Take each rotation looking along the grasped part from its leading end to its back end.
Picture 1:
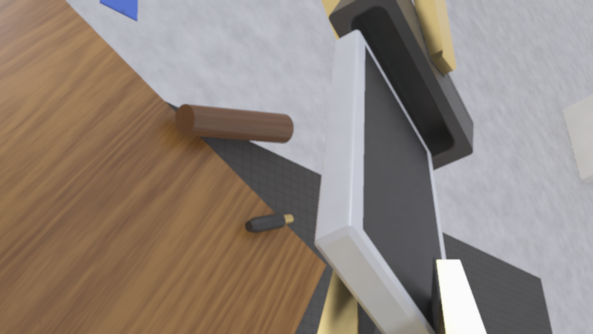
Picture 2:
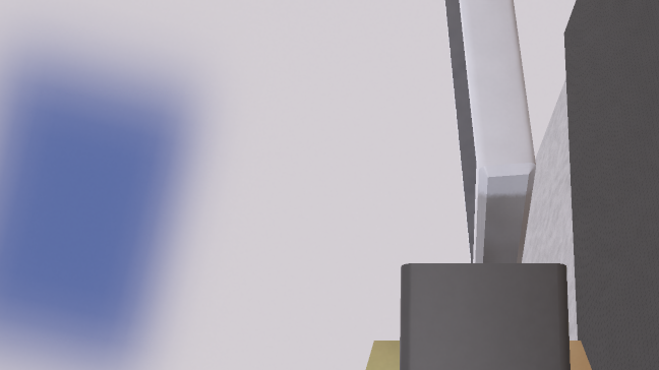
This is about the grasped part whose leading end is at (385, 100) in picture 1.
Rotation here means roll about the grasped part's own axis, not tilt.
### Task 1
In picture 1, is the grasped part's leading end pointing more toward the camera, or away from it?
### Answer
away

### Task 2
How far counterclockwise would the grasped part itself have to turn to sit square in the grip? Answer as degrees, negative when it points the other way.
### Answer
29
